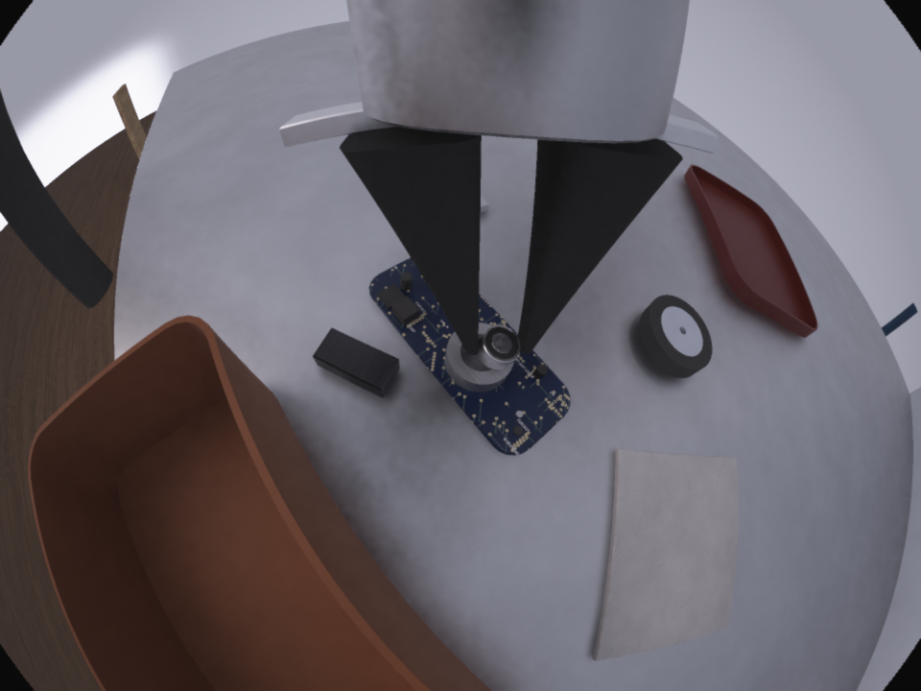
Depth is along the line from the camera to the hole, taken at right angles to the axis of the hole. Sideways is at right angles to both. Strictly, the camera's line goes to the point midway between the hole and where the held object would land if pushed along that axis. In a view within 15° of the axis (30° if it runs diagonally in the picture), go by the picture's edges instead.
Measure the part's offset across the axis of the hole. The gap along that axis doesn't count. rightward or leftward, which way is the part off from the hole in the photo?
rightward
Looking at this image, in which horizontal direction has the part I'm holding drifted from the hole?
To the right.
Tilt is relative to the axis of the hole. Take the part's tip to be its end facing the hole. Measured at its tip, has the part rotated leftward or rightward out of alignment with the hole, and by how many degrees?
Leftward, 9°
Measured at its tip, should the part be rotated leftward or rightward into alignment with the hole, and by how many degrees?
Rightward, 9°
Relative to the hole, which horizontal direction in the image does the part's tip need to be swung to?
Right
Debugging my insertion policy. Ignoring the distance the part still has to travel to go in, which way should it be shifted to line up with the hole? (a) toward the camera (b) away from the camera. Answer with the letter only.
a
